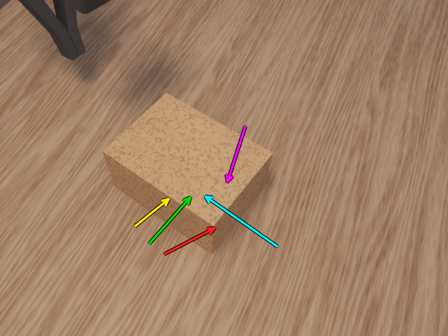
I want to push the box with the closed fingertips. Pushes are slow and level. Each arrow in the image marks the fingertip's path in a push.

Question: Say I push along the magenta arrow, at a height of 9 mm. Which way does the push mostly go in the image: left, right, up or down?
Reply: down

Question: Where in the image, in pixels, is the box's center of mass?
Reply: [188, 171]

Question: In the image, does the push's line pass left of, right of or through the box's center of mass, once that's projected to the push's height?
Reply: Right of it

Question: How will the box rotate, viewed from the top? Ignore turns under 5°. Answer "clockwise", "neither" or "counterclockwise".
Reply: clockwise
